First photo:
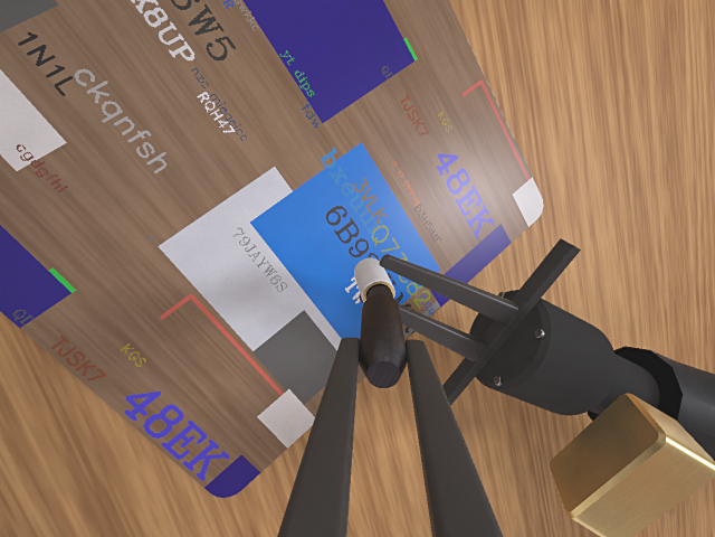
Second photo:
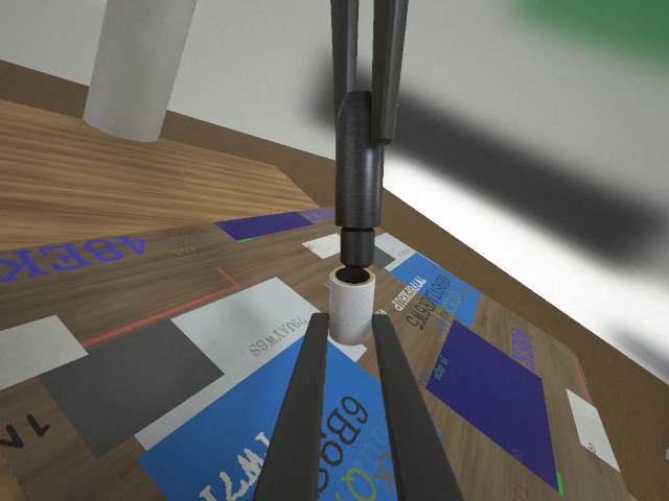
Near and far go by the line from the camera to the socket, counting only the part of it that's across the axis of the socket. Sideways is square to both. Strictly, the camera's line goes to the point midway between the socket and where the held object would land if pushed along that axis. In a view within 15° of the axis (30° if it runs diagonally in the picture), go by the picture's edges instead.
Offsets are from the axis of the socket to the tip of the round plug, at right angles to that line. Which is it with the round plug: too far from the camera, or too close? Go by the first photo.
Too close to the camera, 1 mm.
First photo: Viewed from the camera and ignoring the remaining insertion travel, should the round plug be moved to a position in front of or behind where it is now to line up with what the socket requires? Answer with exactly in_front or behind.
behind
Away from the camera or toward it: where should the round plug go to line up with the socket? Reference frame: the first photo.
Away from it
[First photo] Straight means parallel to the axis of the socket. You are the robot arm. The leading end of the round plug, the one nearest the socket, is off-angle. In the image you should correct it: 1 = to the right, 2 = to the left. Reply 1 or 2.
2
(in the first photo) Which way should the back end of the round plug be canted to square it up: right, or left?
It should be canted right.
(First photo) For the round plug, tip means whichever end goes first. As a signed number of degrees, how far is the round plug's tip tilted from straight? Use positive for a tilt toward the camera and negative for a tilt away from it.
-9°
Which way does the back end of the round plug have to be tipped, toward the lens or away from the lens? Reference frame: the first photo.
Away from the lens
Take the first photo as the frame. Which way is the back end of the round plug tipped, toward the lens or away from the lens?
Toward the lens
